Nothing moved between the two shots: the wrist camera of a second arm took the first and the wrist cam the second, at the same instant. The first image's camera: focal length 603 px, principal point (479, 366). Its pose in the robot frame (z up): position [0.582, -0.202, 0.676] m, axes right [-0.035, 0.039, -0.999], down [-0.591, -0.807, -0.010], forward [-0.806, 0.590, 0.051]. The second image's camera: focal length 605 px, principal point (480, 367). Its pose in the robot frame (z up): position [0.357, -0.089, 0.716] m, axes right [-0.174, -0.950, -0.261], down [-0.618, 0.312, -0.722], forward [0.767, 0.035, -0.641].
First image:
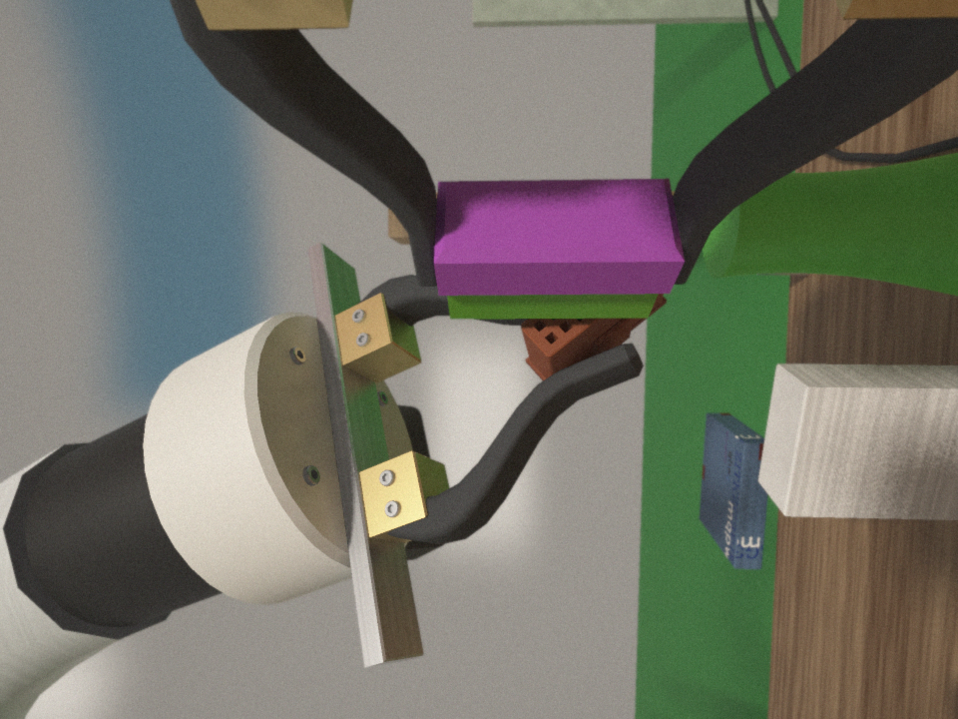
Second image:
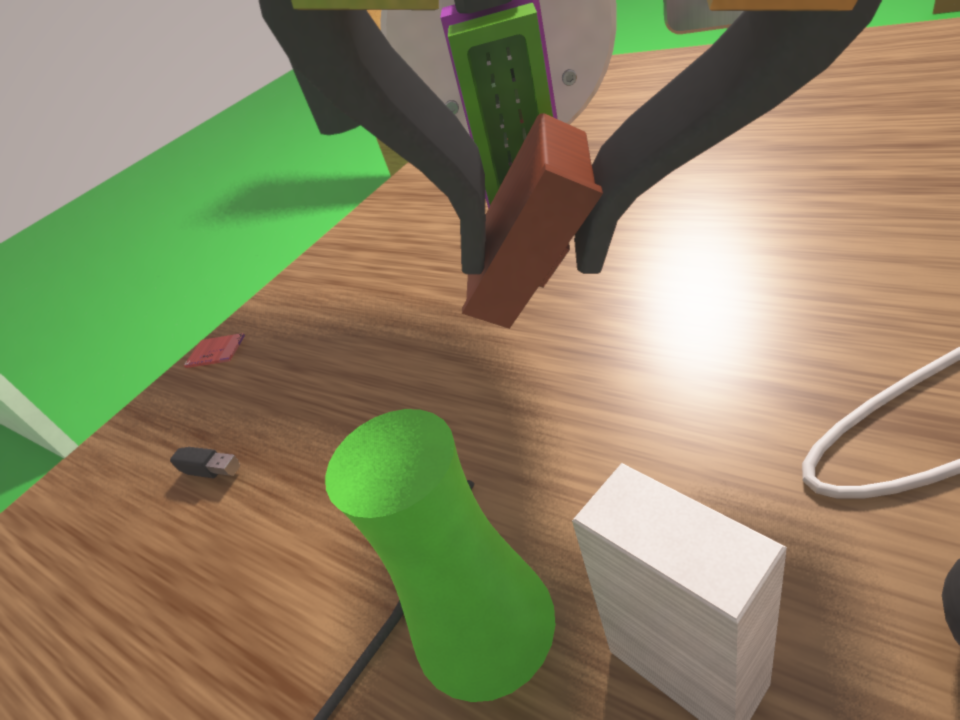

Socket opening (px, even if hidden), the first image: (546, 285)
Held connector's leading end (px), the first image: (595, 292)
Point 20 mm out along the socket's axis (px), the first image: (540, 330)
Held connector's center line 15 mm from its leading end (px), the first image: (595, 321)
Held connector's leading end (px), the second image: (523, 194)
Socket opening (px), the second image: (514, 136)
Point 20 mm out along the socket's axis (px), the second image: (520, 174)
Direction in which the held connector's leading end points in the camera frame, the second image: [0.02, -0.77, 0.64]
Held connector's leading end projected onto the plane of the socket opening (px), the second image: (521, 187)
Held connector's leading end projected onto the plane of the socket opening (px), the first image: (597, 282)
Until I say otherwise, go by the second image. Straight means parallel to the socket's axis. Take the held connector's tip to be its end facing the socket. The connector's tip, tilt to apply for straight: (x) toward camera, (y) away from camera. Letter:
y
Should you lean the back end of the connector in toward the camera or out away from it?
toward
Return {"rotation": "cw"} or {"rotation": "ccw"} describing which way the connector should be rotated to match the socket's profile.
{"rotation": "ccw"}
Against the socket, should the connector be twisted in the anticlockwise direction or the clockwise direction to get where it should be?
anticlockwise
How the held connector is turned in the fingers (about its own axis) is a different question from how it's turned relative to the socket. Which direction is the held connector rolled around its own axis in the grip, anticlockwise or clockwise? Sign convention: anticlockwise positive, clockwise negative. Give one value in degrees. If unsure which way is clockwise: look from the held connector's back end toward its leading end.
-23.0
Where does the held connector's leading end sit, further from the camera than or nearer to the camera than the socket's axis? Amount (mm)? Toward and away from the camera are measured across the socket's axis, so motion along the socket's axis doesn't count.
Further, 11.4 mm
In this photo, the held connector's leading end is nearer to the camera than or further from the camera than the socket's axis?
Further
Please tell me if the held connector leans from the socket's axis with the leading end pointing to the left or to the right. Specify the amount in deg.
Right, 4.0°
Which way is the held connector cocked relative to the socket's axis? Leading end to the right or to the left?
Right
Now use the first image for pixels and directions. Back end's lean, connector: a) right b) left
a
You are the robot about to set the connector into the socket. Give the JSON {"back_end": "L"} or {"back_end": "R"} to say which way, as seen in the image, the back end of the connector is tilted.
{"back_end": "R"}
